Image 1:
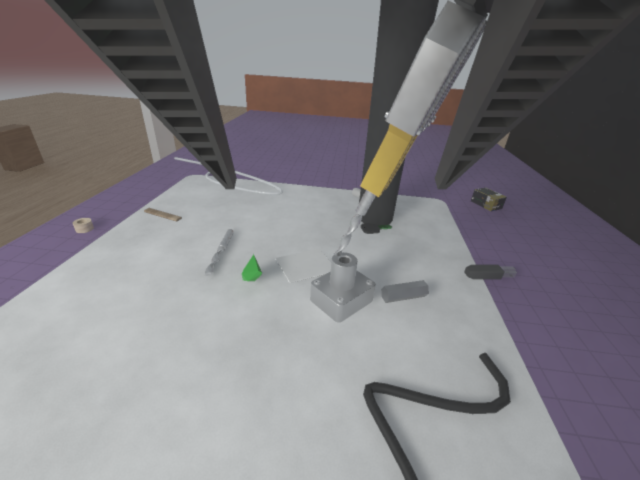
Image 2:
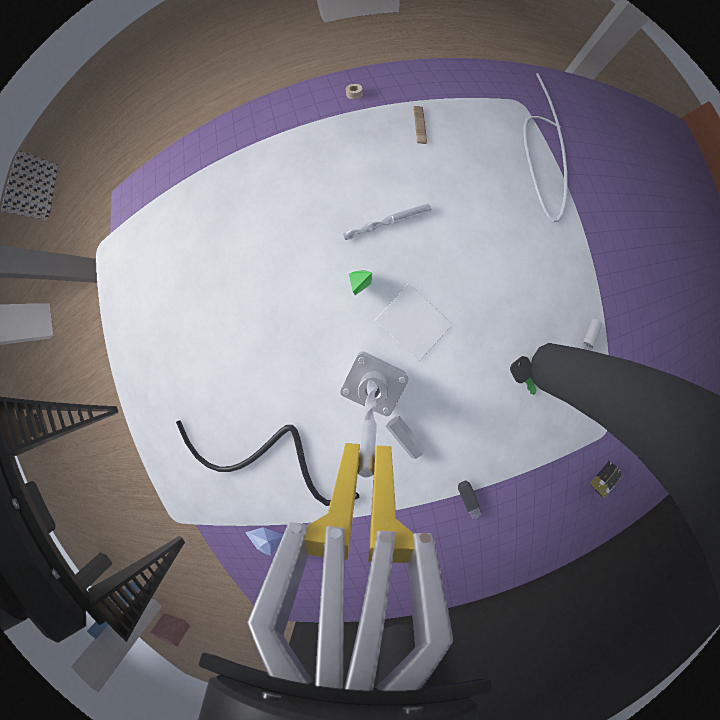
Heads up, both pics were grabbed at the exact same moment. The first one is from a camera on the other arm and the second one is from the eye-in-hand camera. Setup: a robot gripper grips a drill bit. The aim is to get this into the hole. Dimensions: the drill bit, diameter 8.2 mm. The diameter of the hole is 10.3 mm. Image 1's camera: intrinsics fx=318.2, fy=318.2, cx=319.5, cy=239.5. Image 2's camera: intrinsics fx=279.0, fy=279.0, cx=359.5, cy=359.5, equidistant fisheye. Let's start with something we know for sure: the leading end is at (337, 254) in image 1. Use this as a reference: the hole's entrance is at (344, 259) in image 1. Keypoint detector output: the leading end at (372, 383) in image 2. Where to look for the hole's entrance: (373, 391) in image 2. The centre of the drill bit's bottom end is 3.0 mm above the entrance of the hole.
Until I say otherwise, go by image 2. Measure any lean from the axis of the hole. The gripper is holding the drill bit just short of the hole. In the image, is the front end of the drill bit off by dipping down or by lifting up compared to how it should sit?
up
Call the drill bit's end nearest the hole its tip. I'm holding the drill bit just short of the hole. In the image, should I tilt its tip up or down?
Down
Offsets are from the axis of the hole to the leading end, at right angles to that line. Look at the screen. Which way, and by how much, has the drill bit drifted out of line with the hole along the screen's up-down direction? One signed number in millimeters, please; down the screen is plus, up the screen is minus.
-7.1 mm
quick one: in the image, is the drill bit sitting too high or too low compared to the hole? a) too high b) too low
a
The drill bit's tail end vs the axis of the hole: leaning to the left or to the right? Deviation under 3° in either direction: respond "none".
none
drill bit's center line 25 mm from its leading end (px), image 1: (348, 233)
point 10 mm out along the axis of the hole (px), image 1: (345, 249)
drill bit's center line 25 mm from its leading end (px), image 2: (371, 403)
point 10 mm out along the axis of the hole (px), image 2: (372, 395)
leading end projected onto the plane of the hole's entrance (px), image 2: (372, 382)
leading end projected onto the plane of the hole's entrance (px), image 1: (337, 257)
